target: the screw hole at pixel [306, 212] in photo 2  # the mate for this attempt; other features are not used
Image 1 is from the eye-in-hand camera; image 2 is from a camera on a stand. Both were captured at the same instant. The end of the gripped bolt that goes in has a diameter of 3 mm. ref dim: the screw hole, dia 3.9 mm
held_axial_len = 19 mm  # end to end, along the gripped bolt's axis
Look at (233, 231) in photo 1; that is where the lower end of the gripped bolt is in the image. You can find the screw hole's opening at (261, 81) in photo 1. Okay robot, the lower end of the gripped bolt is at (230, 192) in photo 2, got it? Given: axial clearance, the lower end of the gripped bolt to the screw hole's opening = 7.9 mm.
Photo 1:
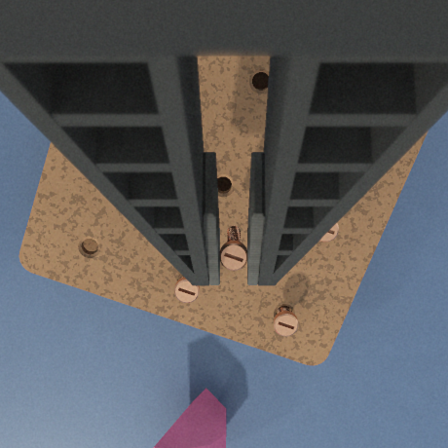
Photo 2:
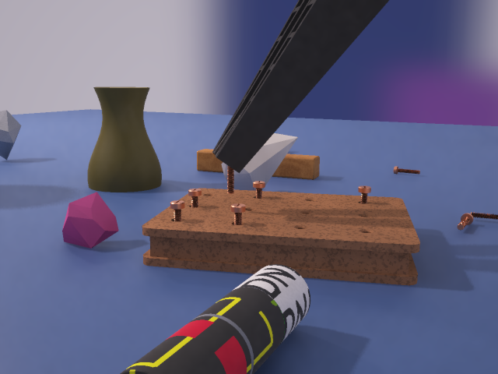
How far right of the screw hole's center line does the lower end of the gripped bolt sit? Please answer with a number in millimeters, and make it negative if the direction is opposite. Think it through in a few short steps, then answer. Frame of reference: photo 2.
Tip at (230, 192), screw hole at (306, 212)
Gap along the axis ≈ 7.9 mm
Pushed straight in, it lands at (230, 211)
Its miss has a component of 75.6 px left
Scale that way ≈ 2.37 px/mm
Offset = 75.6 / 2.37 = 31.9 mm
Answer: -31.9

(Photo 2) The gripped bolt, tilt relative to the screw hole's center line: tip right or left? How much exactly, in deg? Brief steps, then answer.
Tip at (230, 192)
10 mm back along its center line: (230, 169)
If it were straight, that would be at (230, 169)
The difference has a component of 0.0 px right
At about 2.4 px/mm, that's 0.0 / 2.4 = 0.0 mm
Its tail end leans asin(0.0 / 10) = 0° that way
Answer: 0°

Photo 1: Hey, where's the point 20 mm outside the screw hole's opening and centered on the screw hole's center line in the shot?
(264, 91)

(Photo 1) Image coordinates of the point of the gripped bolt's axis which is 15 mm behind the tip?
(233, 251)

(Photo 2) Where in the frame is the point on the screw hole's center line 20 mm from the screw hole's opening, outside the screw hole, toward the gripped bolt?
(307, 165)

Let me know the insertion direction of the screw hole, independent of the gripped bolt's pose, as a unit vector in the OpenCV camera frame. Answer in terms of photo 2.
[-0.01, 0.98, 0.20]

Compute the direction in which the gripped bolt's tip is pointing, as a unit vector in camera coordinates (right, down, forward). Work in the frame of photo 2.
[-0.01, 0.98, 0.20]

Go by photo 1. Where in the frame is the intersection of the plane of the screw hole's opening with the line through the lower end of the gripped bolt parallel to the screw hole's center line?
(233, 222)
